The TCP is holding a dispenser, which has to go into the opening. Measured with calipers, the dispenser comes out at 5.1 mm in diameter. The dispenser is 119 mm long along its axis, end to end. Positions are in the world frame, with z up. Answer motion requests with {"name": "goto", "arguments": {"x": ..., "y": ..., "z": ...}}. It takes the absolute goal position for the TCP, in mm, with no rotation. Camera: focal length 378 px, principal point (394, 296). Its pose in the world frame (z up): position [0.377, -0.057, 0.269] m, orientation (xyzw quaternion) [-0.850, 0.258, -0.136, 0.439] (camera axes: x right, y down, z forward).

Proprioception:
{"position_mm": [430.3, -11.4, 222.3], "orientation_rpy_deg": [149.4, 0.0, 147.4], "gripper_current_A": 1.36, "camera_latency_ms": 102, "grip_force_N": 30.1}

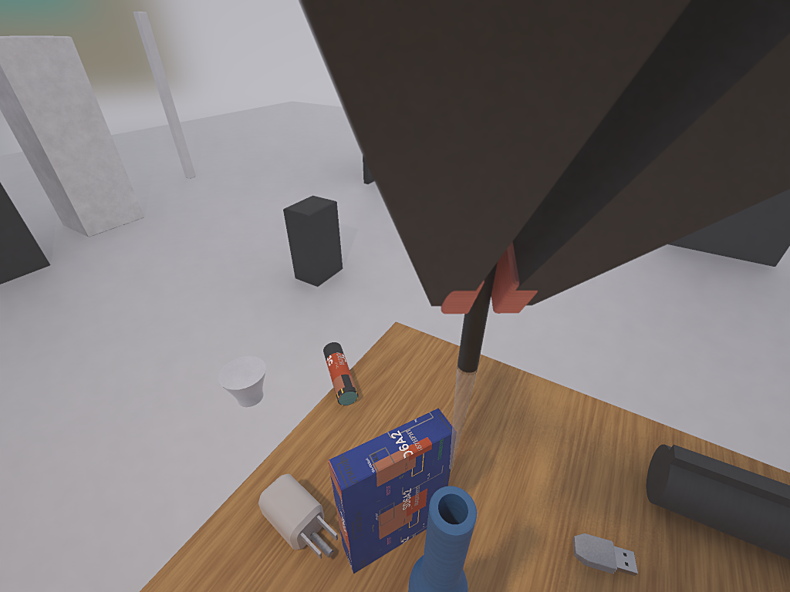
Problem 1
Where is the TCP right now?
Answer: [430.3, -11.4, 222.3]
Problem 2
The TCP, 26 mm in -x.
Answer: {"name": "goto", "arguments": {"x": 404.3, "y": -11.4, "z": 222.3}}
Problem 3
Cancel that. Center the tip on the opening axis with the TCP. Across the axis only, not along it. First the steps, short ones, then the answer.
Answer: Now at [430.3, -11.4, 222.3]
Move by [-5.2, -8.0, 0.0]
x: 430.3 - 5.2 = 425.1
y: -11.4 - 8.0 = -19.4
z: 222.3 + 0.0 = 222.3
Final answer: {"name": "goto", "arguments": {"x": 425.1, "y": -19.4, "z": 222.3}}
